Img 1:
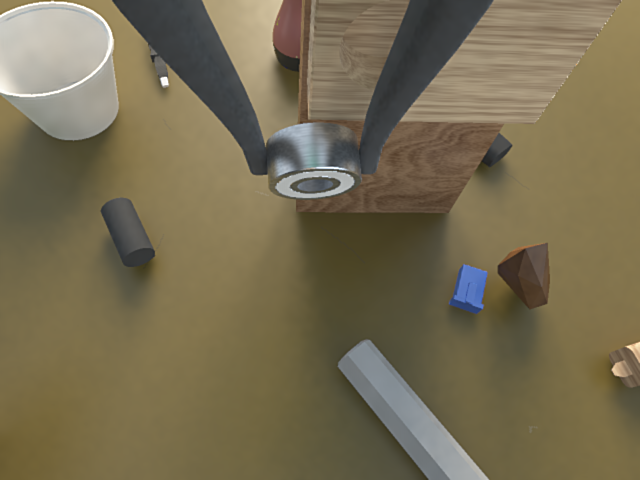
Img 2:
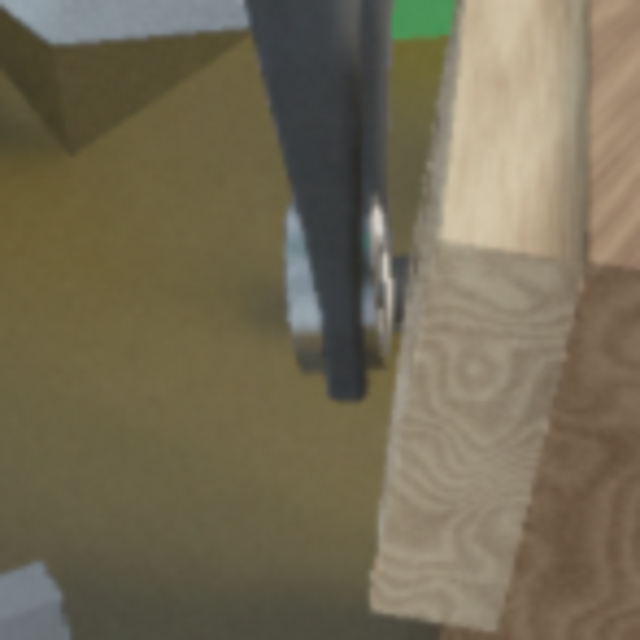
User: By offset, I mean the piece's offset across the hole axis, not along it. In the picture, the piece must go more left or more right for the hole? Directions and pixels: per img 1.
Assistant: More right
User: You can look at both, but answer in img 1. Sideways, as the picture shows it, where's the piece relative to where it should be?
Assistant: Too far left
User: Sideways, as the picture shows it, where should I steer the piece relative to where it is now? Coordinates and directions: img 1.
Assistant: Further right
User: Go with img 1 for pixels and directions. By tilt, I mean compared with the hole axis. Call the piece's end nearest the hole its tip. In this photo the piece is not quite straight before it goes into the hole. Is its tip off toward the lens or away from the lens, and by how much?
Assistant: Toward the lens, 14°
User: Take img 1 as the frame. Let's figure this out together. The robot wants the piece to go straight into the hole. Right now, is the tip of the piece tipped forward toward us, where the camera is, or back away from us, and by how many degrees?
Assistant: Forward toward us, 14 degrees.
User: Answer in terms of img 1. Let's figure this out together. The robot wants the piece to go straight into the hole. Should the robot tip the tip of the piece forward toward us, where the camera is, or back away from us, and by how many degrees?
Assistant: Back away from us, 14 degrees.
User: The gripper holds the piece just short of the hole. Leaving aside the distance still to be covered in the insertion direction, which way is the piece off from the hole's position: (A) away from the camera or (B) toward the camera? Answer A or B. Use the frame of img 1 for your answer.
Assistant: A
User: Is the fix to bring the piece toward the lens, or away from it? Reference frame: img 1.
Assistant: Toward the lens, 29.5 mm.
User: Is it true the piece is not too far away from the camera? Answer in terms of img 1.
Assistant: No
